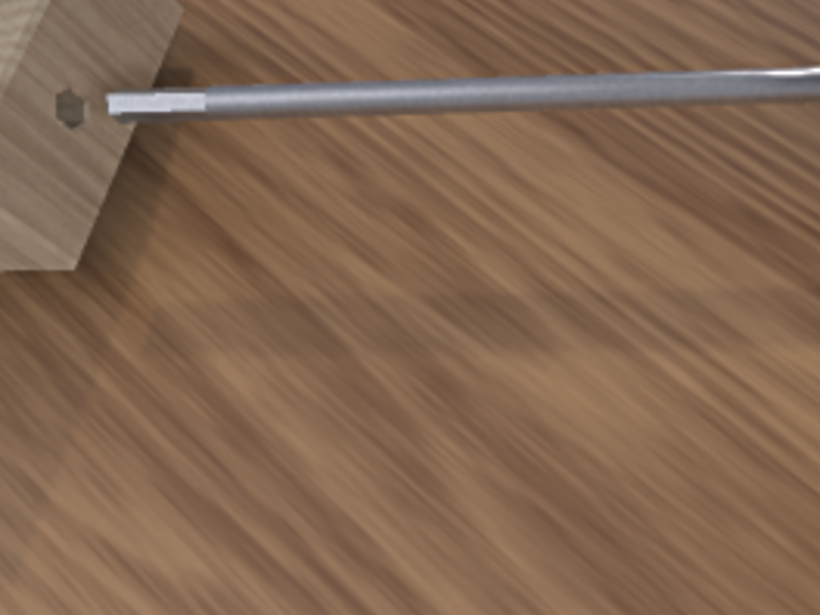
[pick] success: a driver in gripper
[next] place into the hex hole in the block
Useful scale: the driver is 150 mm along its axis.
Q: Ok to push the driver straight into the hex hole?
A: Yes. It's lined up and straight, so slide it straight in.
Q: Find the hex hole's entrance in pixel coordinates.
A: (73, 109)
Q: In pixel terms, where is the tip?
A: (117, 106)
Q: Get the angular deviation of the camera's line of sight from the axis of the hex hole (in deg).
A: 51°
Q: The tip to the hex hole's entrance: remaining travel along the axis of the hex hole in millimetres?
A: 4.7 mm
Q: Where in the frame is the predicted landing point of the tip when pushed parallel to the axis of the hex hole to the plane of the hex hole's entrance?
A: (71, 107)
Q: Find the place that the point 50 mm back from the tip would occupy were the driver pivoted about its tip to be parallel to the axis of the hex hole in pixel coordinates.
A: (617, 92)
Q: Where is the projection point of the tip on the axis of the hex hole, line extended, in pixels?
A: (119, 107)
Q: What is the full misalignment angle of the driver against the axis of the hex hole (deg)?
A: 0°
